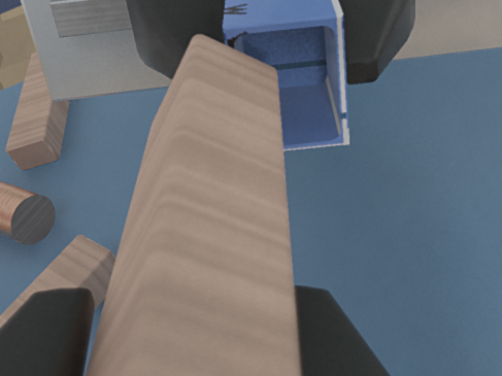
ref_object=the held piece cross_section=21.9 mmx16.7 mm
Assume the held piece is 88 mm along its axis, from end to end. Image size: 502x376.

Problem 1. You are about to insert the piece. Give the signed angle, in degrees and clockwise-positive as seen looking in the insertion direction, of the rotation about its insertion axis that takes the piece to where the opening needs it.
-33°

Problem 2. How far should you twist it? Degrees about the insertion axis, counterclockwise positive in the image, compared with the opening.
+33

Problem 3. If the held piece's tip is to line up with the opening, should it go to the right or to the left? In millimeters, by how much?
Right, 14.2 mm

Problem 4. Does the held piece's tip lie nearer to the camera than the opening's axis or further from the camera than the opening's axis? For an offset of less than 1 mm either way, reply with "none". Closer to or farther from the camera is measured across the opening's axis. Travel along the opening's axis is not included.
Further

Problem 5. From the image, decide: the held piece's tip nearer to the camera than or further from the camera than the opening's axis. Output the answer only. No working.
Further

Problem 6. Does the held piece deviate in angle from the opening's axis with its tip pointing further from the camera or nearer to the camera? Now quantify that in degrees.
Nearer, 1°

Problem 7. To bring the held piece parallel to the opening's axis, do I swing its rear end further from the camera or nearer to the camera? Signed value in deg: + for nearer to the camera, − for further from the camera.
1

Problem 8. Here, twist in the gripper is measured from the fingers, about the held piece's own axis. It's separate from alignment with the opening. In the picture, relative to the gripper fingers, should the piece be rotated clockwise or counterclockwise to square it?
It should be rotated counterclockwise.

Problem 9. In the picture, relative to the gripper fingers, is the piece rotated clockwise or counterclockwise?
It's rotated clockwise.

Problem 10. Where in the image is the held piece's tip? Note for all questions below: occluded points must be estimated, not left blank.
[213, 98]

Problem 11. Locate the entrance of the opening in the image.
[289, 89]

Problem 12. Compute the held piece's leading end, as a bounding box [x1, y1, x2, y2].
[156, 36, 273, 154]

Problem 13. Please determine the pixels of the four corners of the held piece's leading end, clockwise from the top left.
[198, 36], [273, 70], [226, 154], [156, 125]

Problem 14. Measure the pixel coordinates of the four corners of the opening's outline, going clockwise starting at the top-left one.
[232, 35], [335, 24], [341, 139], [248, 149]

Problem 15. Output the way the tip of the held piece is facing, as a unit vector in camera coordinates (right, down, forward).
[-0.04, -0.53, 0.84]

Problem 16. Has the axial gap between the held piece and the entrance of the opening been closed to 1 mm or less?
Yes

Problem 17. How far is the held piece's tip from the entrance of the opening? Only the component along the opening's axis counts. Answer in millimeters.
0.4 mm

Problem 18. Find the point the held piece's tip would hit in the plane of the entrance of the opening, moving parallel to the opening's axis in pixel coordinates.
[213, 97]

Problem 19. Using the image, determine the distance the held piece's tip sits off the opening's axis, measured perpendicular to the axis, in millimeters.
14.3 mm

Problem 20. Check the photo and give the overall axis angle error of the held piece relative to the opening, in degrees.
1°
